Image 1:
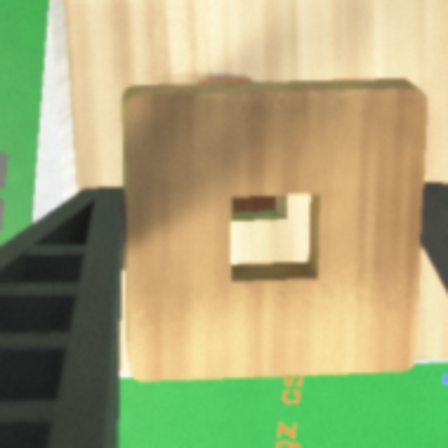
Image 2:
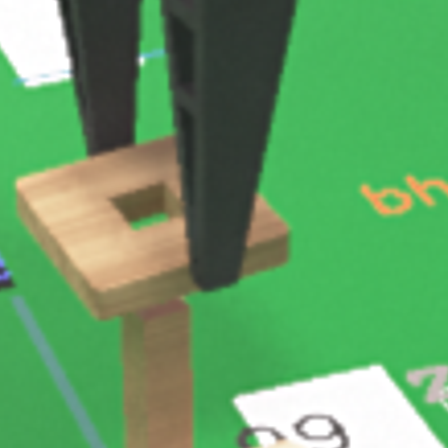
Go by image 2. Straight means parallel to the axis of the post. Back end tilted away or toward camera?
toward
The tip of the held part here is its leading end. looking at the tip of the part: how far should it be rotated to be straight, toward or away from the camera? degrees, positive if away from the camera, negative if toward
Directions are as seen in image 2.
-4°
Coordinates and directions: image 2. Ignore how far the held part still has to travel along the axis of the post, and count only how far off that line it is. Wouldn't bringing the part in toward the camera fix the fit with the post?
No
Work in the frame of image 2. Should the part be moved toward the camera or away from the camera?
away from the camera
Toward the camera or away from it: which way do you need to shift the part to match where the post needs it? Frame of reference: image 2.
Away
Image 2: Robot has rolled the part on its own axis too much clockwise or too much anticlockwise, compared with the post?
clockwise
